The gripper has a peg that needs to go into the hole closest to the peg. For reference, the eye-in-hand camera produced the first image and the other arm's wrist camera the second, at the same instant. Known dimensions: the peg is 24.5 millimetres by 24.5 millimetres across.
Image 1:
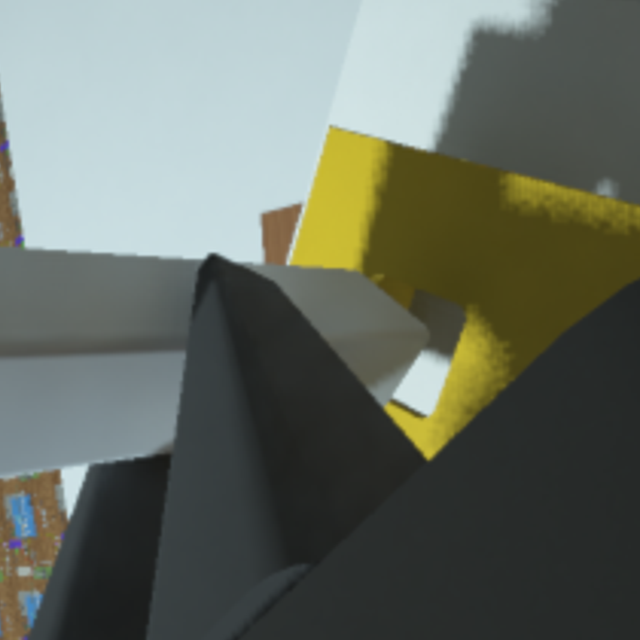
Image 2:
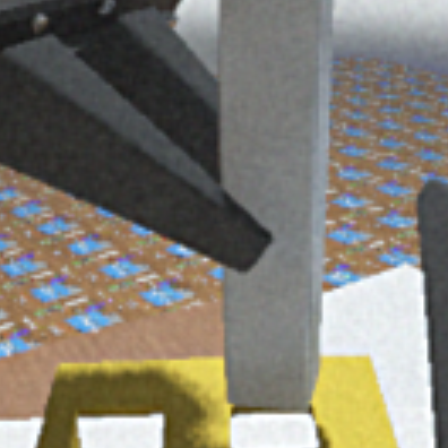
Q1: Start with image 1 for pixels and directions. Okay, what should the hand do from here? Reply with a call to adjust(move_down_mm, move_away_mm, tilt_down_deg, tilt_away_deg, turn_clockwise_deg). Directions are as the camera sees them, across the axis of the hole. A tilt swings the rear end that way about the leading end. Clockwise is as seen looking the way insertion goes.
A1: adjust(0.2, 0.1, 0, 0, -15)
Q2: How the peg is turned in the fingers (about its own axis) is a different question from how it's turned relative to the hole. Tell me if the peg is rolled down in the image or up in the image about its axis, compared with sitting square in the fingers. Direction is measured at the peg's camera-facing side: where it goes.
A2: Up
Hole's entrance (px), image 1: (398, 344)
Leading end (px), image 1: (360, 345)
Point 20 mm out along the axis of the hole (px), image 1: (345, 347)
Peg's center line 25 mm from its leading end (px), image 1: (283, 348)
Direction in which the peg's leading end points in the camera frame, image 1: [0.73, -0.04, 0.68]
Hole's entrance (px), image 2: (273, 425)
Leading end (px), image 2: (273, 385)
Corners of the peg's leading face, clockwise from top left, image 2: (243, 360), (321, 369), (307, 413), (223, 403)
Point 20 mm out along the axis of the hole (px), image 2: (273, 369)
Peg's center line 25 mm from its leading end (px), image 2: (274, 310)
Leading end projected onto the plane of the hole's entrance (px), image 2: (273, 426)
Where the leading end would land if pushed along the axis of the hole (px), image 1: (399, 343)
